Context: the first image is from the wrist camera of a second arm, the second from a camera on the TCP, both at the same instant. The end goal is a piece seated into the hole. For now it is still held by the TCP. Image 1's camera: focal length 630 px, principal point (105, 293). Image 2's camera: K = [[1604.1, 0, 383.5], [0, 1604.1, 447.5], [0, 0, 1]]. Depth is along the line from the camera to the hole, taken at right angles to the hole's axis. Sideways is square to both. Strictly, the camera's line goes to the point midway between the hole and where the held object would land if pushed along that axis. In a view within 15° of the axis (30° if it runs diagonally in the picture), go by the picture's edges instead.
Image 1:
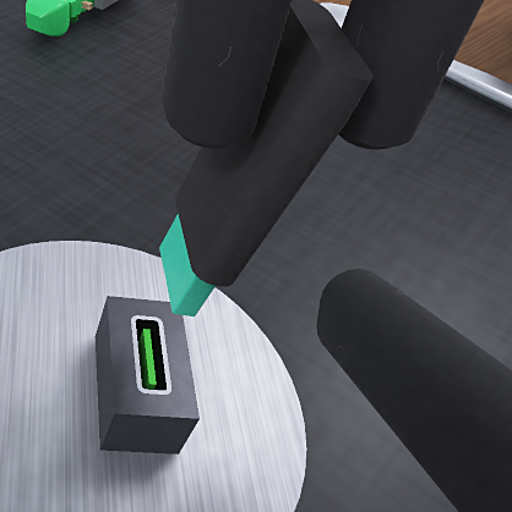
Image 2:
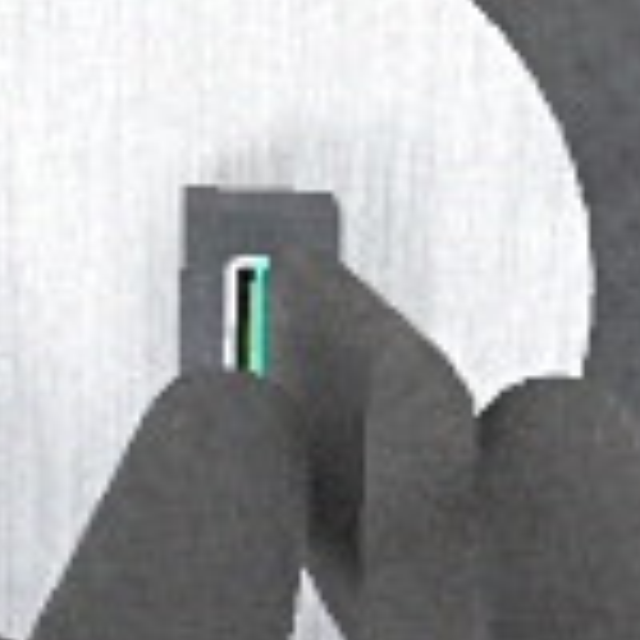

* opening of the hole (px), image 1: (150, 353)
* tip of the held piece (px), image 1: (176, 281)
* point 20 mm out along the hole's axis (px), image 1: (177, 288)
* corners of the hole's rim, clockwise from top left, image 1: (135, 318), (158, 320), (167, 390), (142, 389)
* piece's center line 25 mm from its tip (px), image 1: (237, 179)
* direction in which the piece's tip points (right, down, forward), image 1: [-0.32, 0.64, 0.70]
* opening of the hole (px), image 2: (258, 348)
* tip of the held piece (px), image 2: (278, 347)
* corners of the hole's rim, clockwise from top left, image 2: (237, 265), (285, 267), (278, 428), (231, 427)
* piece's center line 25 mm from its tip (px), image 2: (335, 423)
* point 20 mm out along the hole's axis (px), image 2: (266, 402)
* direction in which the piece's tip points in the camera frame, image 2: [-0.24, -0.30, 0.92]
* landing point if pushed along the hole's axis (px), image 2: (270, 306)
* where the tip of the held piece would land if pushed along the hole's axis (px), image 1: (153, 335)
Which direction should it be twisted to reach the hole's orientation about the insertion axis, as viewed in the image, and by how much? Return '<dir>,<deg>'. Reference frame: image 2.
clockwise,2.2
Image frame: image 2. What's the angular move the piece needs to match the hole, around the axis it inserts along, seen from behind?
2.2 degrees clockwise
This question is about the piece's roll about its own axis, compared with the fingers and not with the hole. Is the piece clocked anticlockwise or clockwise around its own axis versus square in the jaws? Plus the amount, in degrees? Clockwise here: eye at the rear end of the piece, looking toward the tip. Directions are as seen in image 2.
0.1° anticlockwise
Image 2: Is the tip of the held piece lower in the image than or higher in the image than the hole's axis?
higher
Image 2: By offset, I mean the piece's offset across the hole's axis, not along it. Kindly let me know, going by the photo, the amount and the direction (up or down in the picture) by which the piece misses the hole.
Up, 4.5 mm
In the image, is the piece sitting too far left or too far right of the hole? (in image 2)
Right
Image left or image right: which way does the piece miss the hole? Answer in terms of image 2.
Image right
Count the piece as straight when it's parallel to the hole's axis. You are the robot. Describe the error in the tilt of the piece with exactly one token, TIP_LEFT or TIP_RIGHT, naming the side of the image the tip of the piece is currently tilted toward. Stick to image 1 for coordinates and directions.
TIP_LEFT
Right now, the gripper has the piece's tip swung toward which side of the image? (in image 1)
Left
